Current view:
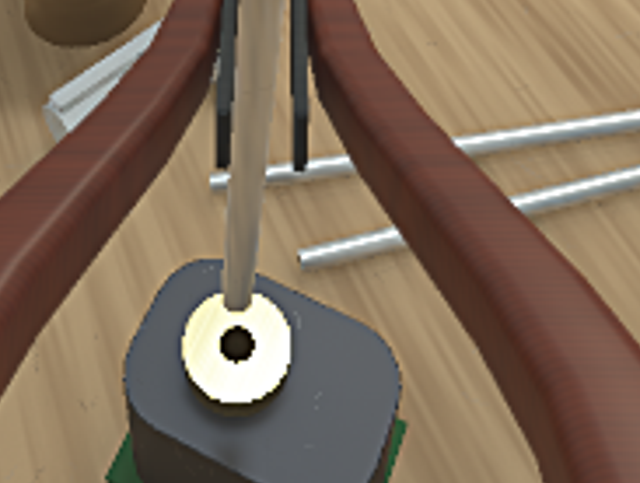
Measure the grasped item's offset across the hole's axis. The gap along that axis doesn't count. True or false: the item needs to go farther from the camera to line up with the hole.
True
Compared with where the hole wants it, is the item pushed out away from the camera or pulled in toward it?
Pulled in
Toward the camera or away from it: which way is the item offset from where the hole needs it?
Toward
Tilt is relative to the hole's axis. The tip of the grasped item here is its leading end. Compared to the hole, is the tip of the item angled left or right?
Left.
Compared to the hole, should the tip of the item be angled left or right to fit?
Right.
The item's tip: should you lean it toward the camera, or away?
toward
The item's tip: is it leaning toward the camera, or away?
away
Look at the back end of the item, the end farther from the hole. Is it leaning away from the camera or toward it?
Toward it
